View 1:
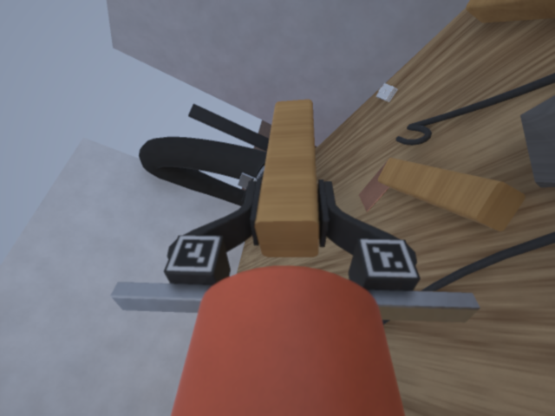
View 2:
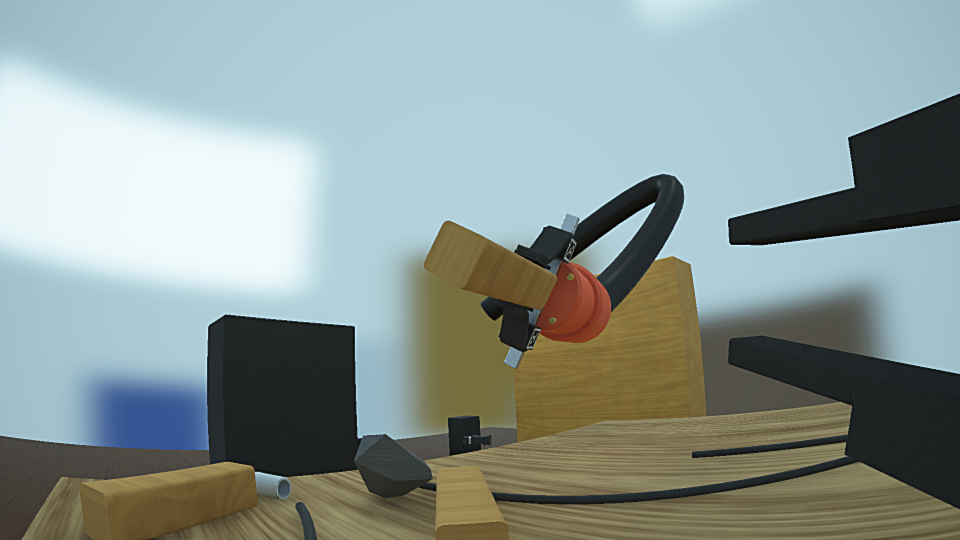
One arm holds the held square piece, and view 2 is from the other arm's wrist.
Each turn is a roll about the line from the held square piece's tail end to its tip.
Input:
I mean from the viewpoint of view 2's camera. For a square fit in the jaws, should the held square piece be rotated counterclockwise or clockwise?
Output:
Counterclockwise

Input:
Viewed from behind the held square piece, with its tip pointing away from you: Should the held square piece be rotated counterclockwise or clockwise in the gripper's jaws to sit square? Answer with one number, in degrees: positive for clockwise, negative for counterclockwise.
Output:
5

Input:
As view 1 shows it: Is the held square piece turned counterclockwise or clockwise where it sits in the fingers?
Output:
Counterclockwise
